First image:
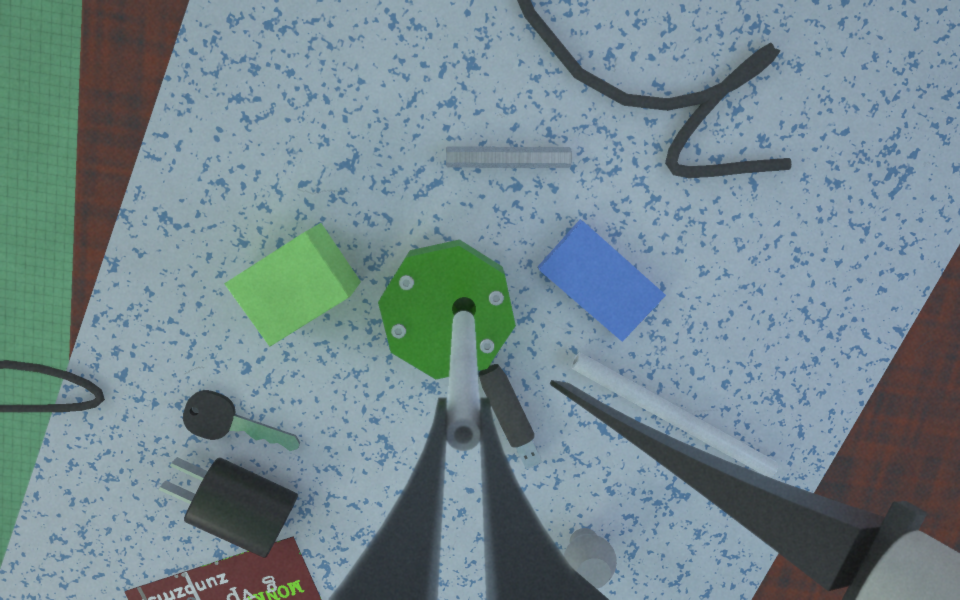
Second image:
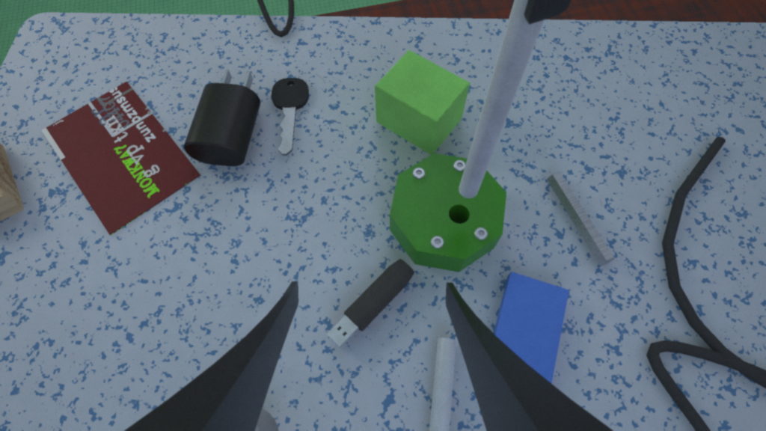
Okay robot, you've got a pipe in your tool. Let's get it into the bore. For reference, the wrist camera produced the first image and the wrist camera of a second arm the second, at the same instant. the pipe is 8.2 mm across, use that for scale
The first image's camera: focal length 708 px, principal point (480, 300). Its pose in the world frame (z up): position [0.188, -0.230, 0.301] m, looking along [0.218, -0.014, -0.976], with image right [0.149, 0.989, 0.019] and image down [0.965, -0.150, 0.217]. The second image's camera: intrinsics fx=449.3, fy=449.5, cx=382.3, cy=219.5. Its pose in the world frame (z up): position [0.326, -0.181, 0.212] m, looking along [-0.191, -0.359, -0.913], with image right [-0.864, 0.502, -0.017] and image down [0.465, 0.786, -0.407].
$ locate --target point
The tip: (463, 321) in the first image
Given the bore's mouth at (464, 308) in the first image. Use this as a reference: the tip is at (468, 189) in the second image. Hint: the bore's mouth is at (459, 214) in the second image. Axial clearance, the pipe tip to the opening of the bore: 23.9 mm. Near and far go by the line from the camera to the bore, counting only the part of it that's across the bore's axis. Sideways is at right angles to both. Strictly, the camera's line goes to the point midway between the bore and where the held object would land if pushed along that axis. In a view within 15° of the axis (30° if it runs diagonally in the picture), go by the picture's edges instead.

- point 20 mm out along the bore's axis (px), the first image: (463, 320)
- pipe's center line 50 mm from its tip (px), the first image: (463, 361)
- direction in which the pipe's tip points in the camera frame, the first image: [-0.02, -0.22, 0.98]
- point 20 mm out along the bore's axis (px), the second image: (465, 194)
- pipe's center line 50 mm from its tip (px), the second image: (493, 116)
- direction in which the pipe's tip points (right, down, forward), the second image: [0.01, 0.41, 0.91]
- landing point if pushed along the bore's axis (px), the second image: (460, 213)
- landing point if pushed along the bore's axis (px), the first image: (463, 307)
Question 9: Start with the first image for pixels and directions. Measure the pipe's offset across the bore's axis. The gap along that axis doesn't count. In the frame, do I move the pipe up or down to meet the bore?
down
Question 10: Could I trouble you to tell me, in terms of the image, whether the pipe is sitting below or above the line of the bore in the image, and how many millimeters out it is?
Above, 0.7 mm
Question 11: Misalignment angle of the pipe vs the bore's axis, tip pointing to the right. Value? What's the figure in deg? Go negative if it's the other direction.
0
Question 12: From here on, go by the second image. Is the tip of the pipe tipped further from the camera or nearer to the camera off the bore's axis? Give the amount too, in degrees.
0 deg
